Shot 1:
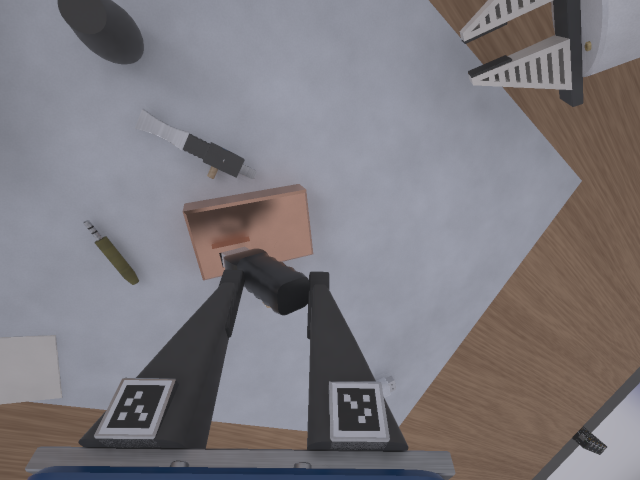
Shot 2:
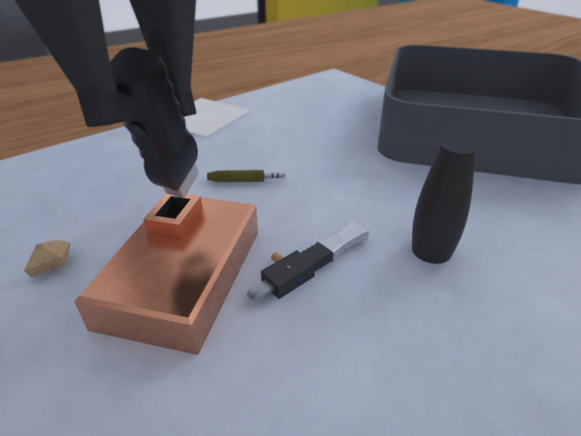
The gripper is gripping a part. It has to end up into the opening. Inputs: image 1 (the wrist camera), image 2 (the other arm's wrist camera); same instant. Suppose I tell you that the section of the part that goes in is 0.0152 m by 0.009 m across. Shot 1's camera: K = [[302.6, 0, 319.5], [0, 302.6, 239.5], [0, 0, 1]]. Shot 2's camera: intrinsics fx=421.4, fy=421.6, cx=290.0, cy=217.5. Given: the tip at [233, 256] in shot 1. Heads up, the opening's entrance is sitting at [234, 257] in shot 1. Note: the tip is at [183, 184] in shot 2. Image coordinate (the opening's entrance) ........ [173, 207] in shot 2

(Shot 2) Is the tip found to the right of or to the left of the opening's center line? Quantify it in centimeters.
0.67 cm right
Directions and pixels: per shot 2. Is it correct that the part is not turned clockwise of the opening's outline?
No
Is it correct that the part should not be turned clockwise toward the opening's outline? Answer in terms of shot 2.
Yes
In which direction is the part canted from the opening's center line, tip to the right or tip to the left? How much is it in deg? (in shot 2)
9° right
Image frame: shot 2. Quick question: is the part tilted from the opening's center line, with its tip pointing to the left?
no
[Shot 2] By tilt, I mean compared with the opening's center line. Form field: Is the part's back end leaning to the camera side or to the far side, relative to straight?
The back end leans 19° to the camera side.
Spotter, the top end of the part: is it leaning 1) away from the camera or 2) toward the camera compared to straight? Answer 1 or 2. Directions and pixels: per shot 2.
2
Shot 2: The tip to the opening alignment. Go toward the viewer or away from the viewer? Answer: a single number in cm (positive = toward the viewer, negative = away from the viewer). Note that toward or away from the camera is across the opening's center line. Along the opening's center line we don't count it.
-0.43
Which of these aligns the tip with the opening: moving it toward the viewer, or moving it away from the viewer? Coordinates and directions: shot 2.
away
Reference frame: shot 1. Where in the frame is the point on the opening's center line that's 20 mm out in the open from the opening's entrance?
[236, 271]
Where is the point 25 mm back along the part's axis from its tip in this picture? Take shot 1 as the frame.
[252, 268]
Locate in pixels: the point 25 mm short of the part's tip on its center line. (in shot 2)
[166, 147]
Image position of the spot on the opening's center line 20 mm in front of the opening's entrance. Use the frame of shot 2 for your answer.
[165, 171]
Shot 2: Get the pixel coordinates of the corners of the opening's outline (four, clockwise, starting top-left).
[171, 196], [190, 199], [175, 218], [155, 215]
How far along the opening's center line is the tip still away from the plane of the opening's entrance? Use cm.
1.45 cm
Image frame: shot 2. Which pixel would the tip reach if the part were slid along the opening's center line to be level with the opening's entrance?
[187, 209]
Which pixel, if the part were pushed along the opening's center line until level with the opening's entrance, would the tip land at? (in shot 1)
[232, 246]
